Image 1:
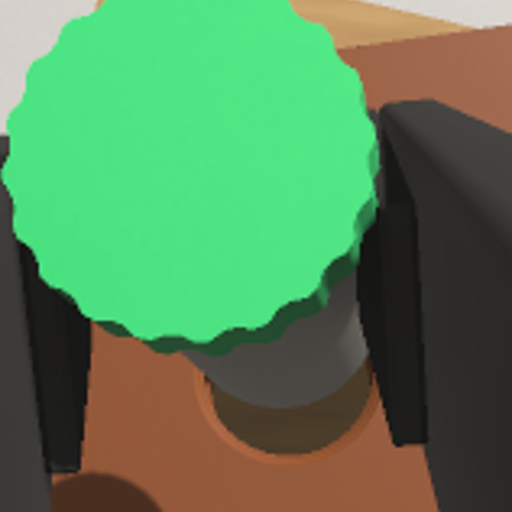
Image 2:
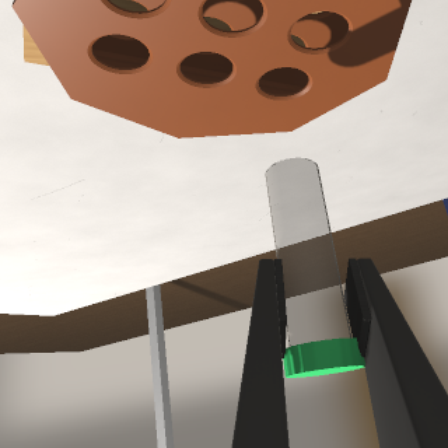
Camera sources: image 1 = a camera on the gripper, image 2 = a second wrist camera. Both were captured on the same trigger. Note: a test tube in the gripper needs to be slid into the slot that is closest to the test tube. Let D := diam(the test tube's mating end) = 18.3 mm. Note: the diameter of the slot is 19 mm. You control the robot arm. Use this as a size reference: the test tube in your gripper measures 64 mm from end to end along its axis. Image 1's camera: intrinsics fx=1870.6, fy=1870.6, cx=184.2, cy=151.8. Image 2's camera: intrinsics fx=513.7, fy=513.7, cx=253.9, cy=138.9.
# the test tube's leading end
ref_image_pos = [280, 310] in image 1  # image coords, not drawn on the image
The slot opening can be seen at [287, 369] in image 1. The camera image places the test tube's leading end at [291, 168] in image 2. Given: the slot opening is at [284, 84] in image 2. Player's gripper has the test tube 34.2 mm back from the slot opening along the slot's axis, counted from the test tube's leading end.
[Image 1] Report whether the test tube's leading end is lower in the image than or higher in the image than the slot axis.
Higher

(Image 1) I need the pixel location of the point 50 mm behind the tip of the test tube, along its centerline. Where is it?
[214, 201]

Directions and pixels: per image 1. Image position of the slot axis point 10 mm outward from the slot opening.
[286, 357]

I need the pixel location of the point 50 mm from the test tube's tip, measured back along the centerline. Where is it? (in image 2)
[316, 320]

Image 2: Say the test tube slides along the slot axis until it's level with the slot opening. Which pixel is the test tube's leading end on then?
[284, 86]

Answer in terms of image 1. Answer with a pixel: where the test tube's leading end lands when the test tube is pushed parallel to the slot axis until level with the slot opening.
[286, 358]

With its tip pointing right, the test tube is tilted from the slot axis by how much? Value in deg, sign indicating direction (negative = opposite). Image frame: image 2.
-4
